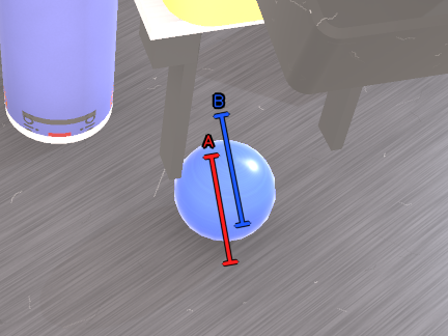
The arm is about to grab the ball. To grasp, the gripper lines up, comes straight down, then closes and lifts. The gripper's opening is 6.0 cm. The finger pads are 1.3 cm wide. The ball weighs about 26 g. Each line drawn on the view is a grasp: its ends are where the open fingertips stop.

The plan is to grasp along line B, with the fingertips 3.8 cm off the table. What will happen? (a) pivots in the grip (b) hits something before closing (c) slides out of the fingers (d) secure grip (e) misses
c
